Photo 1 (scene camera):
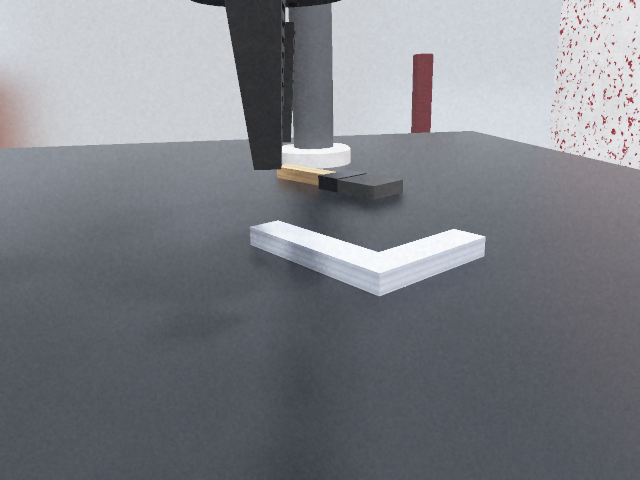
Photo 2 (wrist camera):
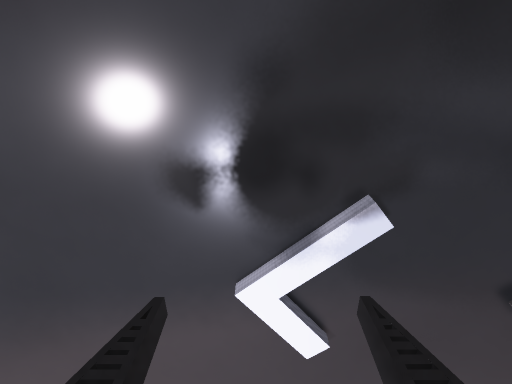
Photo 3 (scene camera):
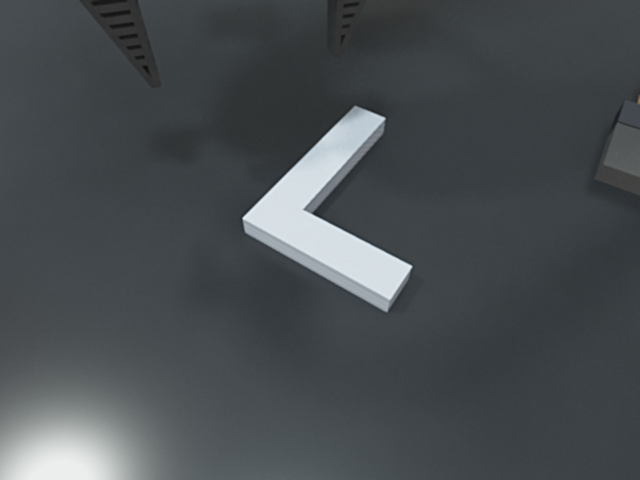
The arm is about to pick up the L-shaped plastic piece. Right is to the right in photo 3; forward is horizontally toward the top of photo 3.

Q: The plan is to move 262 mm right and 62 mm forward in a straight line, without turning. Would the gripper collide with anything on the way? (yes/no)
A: no
